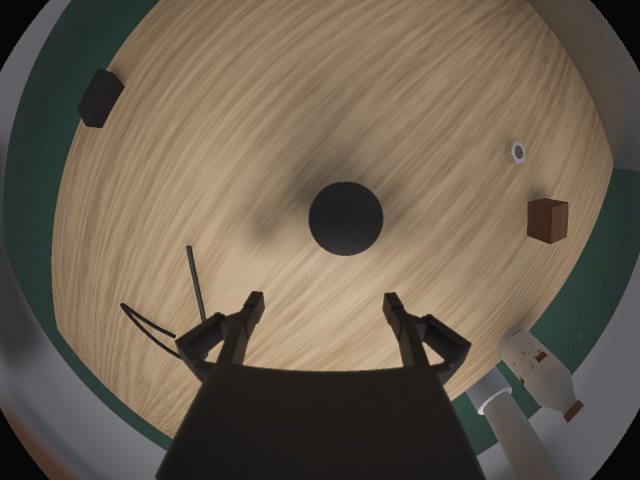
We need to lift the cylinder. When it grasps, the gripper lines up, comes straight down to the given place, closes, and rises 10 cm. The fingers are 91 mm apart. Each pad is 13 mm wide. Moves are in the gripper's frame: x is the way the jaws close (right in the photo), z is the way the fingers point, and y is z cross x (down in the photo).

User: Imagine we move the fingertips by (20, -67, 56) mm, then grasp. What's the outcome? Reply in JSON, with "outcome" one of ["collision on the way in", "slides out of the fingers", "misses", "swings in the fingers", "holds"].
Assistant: {"outcome": "holds"}

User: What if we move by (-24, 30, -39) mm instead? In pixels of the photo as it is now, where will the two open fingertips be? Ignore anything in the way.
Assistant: (226, 359) and (355, 367)

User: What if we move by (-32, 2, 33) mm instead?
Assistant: (240, 282) and (338, 285)

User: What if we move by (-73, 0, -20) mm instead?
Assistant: (172, 304) and (282, 315)

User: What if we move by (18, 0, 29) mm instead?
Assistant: (292, 285) and (394, 284)
